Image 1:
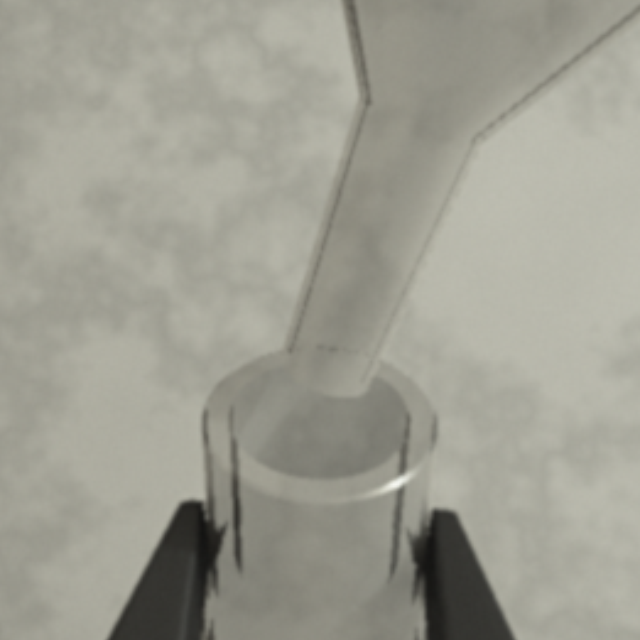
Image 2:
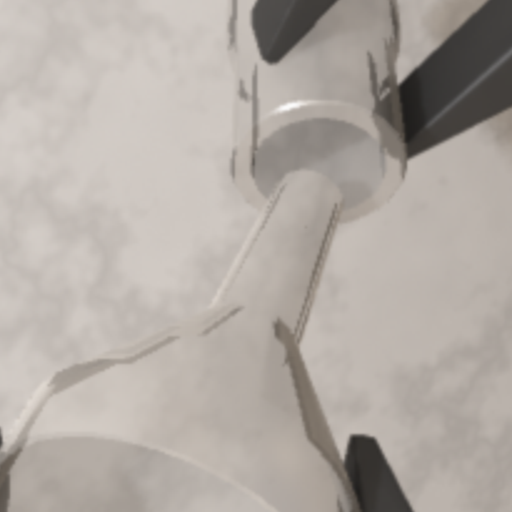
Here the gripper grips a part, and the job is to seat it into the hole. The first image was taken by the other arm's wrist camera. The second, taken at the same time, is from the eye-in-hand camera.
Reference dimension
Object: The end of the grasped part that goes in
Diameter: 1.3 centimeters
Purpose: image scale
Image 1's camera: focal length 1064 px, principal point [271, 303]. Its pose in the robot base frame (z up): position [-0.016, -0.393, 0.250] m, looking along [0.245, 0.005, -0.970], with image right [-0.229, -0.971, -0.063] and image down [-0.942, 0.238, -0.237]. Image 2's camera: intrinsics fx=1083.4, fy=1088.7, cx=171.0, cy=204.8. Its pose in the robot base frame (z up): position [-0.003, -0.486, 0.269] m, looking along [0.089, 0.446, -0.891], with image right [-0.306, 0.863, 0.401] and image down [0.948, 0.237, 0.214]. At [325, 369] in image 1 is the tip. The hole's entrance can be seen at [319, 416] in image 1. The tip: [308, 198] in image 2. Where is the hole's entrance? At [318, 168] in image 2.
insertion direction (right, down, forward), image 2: [0.06, -0.72, 0.69]
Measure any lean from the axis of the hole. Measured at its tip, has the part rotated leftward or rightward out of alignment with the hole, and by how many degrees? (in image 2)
Rightward, 16°
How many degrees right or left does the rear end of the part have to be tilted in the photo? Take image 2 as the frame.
16° right.
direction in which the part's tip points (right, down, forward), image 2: [0.35, -0.60, 0.72]
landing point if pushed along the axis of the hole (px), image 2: [308, 172]
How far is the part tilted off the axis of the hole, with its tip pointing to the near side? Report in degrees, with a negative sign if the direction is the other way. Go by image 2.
-8
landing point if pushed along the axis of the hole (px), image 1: [324, 406]
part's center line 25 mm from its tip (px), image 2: [261, 310]
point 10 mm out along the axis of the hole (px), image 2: [320, 216]
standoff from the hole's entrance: 5.5 mm
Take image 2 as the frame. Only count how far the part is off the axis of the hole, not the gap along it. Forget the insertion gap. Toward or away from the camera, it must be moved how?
Toward the camera
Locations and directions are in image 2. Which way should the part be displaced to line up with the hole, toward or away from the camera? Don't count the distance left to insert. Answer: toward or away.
toward
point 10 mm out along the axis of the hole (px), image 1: [321, 345]
